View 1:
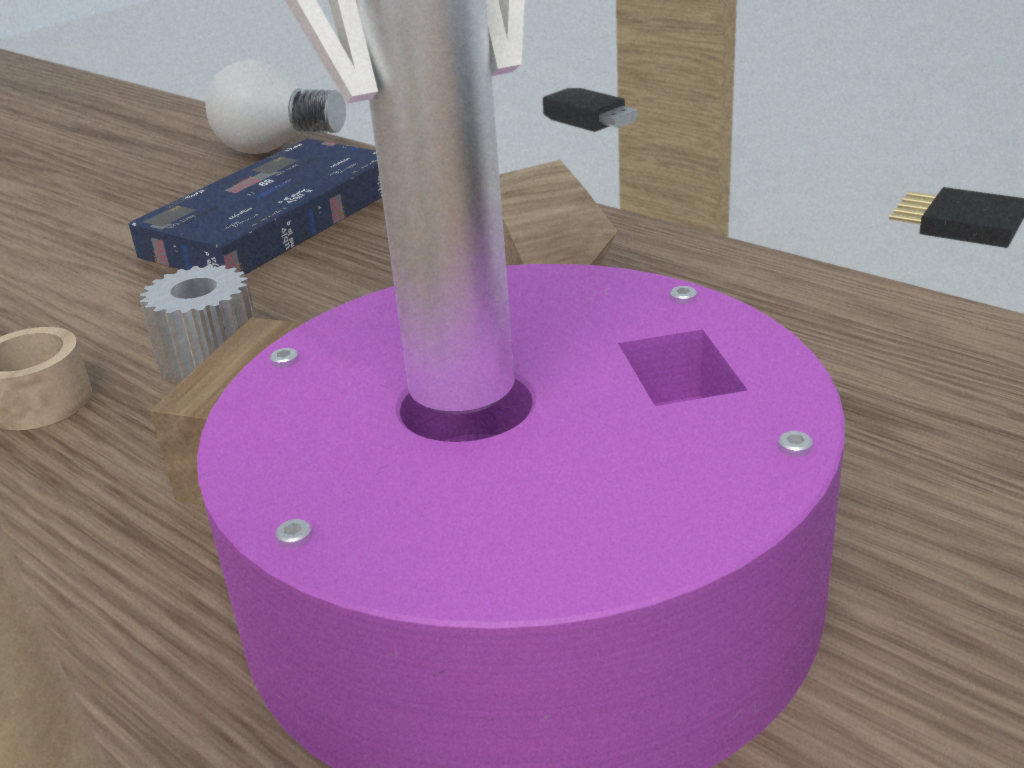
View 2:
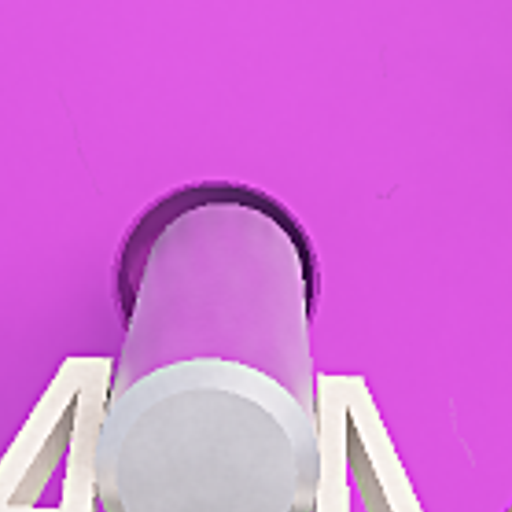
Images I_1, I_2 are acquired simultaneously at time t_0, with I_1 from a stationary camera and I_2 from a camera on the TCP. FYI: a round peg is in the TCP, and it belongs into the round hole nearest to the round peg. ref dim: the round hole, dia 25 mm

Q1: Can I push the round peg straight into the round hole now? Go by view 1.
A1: Yes. It's lined up and straight, so push it straight in.
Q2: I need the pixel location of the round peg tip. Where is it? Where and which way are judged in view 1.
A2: (462, 391)
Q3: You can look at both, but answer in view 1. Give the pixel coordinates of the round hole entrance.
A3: (465, 401)
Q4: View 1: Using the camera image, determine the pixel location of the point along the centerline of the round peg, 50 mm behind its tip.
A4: (434, 127)
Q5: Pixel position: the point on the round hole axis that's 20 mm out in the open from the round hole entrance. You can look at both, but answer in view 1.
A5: (455, 306)
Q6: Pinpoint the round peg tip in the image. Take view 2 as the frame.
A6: (224, 278)
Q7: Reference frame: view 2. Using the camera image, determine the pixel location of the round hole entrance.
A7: (215, 284)
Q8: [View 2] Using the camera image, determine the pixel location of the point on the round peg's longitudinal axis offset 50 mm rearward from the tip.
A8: (214, 389)
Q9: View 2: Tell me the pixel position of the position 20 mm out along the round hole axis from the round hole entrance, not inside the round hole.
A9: (212, 323)
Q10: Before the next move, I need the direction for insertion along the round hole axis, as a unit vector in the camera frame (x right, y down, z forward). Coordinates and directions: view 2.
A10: [0.02, -0.32, 0.95]
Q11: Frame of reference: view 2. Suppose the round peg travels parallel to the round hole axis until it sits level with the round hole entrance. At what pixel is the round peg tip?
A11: (224, 272)
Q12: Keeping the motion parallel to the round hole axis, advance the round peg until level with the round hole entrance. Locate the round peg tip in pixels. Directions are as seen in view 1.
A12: (464, 407)
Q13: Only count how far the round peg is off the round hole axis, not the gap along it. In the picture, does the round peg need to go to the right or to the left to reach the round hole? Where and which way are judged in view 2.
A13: It needs to go to the left.
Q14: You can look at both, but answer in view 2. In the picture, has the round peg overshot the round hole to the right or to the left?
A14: It has overshot to the right.
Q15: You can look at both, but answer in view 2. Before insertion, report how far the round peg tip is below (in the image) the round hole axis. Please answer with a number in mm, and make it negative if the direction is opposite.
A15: -1.6
